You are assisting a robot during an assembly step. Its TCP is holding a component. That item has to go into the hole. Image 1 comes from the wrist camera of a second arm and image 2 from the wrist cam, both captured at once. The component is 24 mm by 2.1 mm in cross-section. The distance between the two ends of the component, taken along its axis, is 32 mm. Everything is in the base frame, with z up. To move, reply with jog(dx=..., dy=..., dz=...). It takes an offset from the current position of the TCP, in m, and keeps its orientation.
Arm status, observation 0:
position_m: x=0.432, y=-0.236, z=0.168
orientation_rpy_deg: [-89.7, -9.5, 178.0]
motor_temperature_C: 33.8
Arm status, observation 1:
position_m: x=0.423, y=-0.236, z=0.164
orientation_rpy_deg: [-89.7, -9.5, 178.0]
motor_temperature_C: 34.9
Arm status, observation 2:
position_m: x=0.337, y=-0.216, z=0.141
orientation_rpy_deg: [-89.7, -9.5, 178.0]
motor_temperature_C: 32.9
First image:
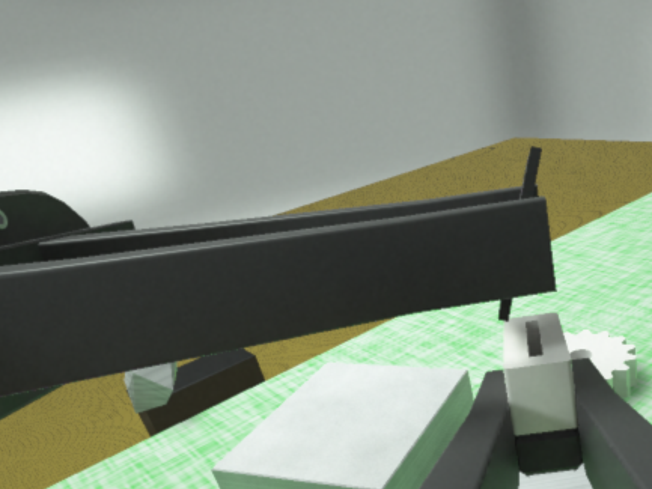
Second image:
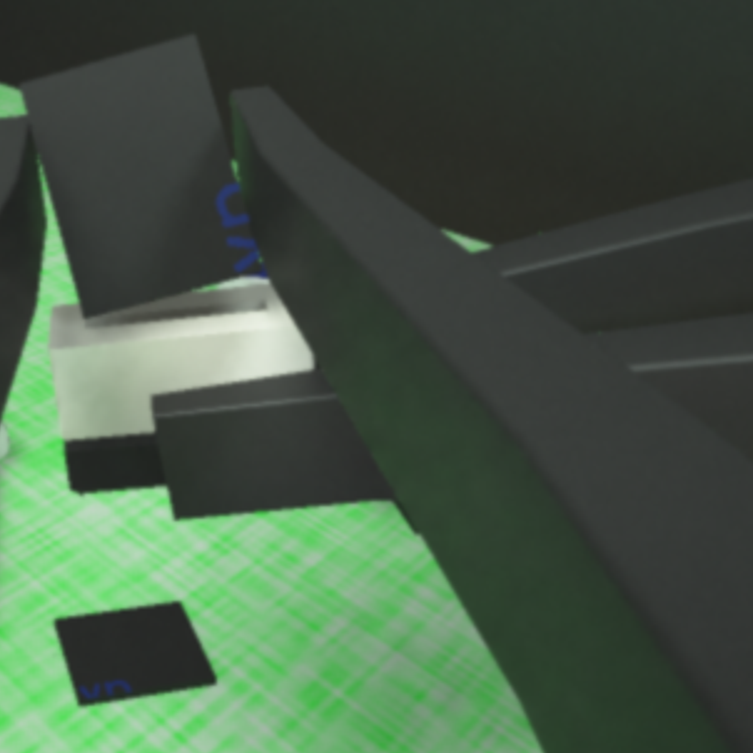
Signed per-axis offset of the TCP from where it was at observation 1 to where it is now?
x=-0.086, y=0.020, z=-0.023

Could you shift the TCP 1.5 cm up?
jog(dx=0.000, dy=0.000, dz=0.015)

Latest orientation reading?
[-89.7, -9.5, 178.0]
